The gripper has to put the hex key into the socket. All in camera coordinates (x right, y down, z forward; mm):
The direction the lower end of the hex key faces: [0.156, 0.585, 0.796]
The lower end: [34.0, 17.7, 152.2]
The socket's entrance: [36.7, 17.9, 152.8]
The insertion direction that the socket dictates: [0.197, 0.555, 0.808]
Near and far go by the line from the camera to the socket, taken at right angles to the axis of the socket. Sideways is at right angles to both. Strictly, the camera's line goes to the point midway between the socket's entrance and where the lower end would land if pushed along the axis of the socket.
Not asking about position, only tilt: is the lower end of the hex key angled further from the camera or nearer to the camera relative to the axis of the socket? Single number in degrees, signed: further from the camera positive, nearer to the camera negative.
-2.1

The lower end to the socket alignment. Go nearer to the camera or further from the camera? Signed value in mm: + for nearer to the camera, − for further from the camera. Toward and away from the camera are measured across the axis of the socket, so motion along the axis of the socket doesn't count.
-0.4

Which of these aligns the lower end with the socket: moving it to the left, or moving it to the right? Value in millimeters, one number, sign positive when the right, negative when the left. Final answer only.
2.5

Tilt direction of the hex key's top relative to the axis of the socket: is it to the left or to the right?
right
